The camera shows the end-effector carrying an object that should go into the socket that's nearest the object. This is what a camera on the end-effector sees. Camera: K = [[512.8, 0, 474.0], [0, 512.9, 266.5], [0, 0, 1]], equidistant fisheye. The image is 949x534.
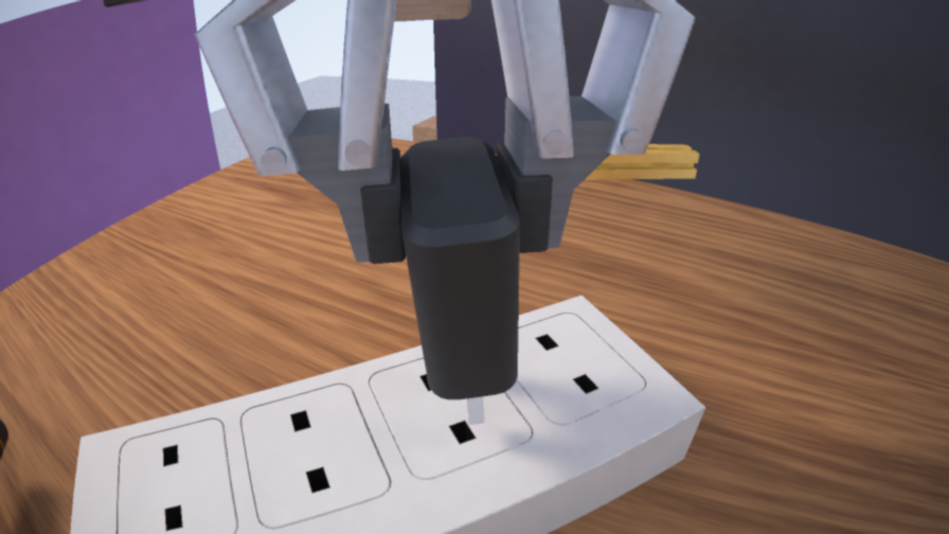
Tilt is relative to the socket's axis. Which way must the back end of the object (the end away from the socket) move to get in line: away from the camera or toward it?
Away from the camera
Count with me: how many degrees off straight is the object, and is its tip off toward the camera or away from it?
7 degrees, away from the camera.
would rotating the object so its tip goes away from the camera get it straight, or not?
no
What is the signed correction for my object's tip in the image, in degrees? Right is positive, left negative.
-3°
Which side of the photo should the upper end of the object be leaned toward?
The right.
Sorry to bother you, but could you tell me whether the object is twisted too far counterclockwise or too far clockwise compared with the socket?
Clockwise
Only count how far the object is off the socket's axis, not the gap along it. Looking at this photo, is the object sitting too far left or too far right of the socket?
It's sitting too far right.
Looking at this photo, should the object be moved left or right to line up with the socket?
It should be moved left.
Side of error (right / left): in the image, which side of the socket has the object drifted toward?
Right
